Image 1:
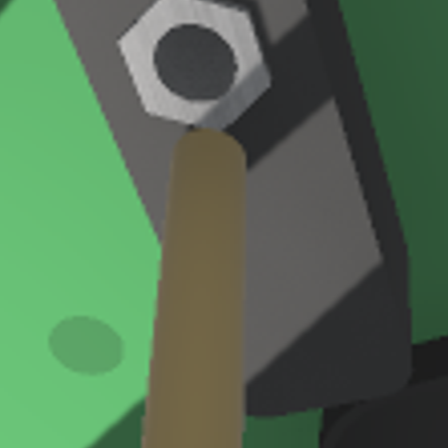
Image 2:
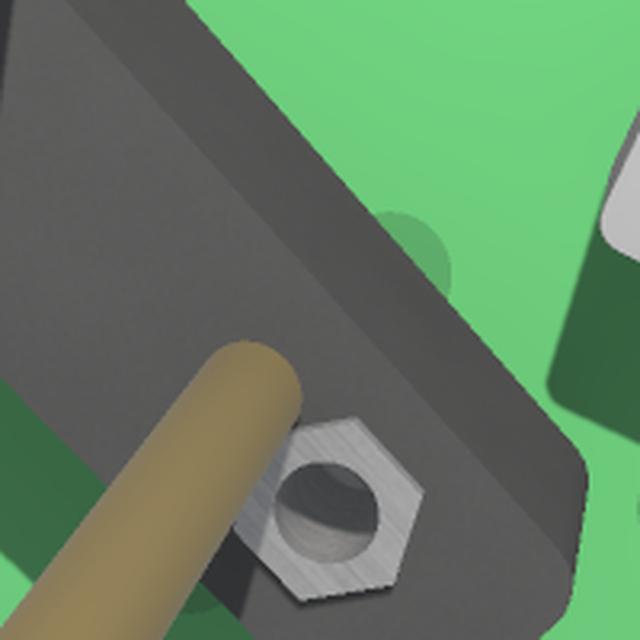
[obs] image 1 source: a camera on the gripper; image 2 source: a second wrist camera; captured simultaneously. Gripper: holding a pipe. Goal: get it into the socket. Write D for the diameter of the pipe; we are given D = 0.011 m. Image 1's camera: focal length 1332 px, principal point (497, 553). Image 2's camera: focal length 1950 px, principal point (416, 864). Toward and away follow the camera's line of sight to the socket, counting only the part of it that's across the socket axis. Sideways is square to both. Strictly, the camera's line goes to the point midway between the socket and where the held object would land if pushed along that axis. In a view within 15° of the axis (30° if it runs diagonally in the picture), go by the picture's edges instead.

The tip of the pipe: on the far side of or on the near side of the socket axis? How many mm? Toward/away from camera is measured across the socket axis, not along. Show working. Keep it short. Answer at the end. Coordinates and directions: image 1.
Image 1: tip at (209, 163), socket at (195, 64)
Image 2: tip at (250, 393), socket at (326, 513)
Let g be the gap along the axis, d the offset away from image 1's camera, and s the offset to the right in image 1
s ≈ 4.4 mm
In image 1 it looks 13.1 mm out along the axis: 0.44 g + 0.9 d - 0.02 s = 13.1
In image 2 it looks -7.5 mm out along the axis: 0.38 g - 0.72 d + 0.59 s = -7.5
Solving: g = 0.6 mm, d = 14.3 mm
Final answer: far side, 14.3 mm
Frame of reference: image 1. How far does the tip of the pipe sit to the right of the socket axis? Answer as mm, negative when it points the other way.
4.4
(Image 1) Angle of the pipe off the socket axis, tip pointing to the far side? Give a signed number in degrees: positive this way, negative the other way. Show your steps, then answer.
If it were straight, the pipe would be seen about 30° from end-on
It's seen about 27° from end-on
Its back end leans 30 - 27 = 3° to the near side, so its tip points to the far side
Final answer: 3
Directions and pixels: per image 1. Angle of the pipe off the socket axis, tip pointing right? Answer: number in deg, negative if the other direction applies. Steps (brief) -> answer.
Tip at (209, 163)
50 mm back along its center line: (197, 357)
If it were straight, that would be at (173, 368)
The difference has a component of 21.6 px right
At about 8.53 px/mm, that's 21.6 / 8.53 = 2.5 mm
Its back end leans asin(2.5 / 50) = 3° that way, so its tip points left
Final answer: -3
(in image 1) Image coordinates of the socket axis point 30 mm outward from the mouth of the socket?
(172, 171)
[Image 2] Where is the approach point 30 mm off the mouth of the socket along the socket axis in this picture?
(273, 622)
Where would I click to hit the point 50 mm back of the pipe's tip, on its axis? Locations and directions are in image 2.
(108, 598)
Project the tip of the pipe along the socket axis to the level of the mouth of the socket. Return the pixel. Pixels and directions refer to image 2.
(251, 391)
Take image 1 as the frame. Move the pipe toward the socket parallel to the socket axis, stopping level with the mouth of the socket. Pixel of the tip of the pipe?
(209, 161)
